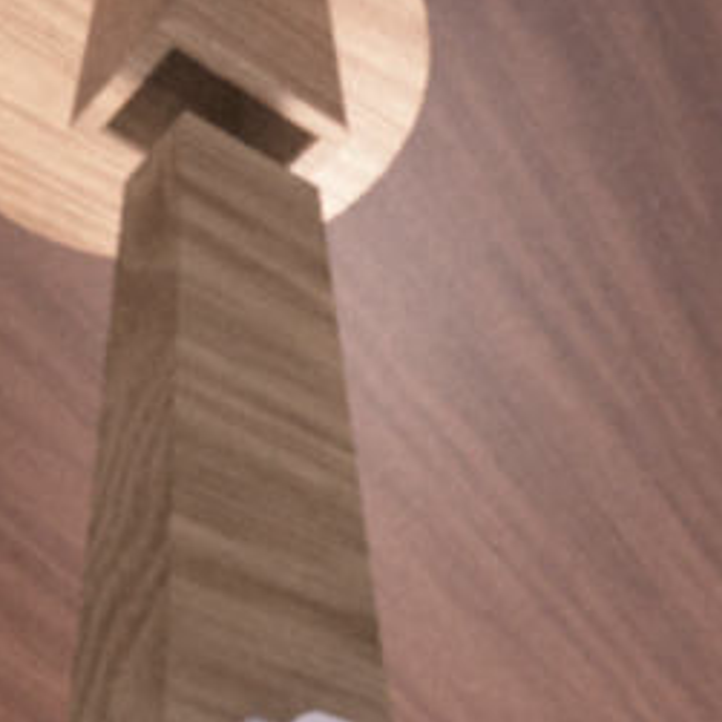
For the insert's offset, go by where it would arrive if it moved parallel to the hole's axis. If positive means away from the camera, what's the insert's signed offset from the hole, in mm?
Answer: +1.4 mm
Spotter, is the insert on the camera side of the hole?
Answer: No
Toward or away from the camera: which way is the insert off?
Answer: Away from the camera
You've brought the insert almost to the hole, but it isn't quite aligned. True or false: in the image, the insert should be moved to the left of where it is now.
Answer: True
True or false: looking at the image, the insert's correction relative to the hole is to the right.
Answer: False
